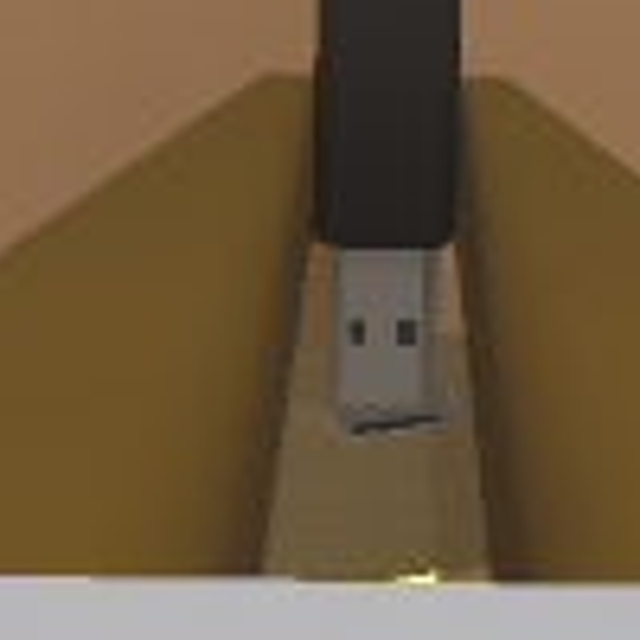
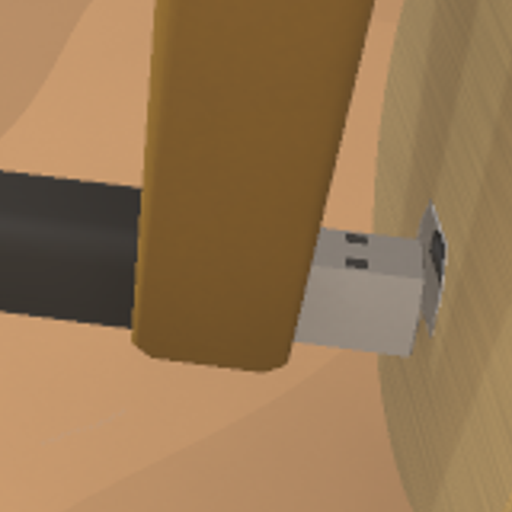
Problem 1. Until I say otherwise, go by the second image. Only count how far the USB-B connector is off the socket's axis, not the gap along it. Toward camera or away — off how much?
0.8 mm away from the camera.

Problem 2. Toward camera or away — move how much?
0.8 mm toward the camera.

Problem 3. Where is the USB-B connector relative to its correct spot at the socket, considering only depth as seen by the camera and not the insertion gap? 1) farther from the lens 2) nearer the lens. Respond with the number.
1

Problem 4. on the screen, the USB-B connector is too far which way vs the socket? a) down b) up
a

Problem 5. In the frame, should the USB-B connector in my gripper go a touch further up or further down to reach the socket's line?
up

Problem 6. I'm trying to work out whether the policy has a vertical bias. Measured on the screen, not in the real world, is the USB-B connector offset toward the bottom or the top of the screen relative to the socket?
Bottom

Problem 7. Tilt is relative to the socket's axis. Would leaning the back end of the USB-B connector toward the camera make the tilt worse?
No

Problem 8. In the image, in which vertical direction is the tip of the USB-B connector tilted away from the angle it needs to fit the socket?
Down

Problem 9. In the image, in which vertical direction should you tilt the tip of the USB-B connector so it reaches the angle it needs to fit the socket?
Up

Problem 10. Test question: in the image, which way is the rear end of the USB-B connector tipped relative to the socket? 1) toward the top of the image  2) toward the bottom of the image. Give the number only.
1
